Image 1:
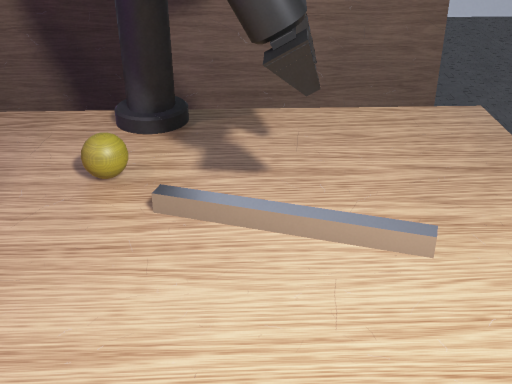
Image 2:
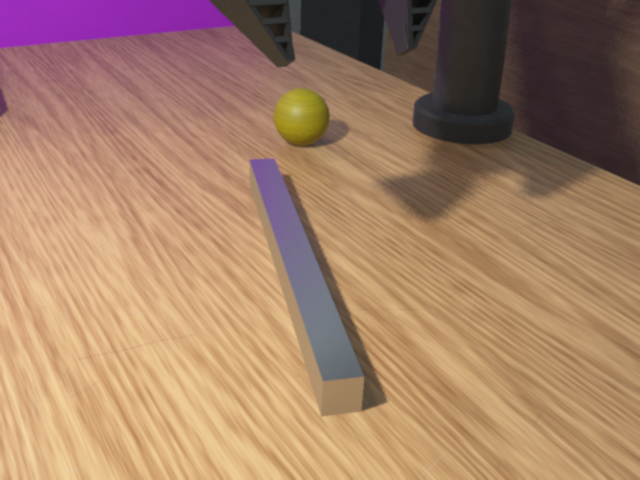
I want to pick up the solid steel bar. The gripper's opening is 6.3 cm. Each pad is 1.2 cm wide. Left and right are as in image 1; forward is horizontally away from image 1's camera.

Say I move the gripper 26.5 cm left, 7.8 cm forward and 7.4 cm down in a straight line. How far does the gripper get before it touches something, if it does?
All the way
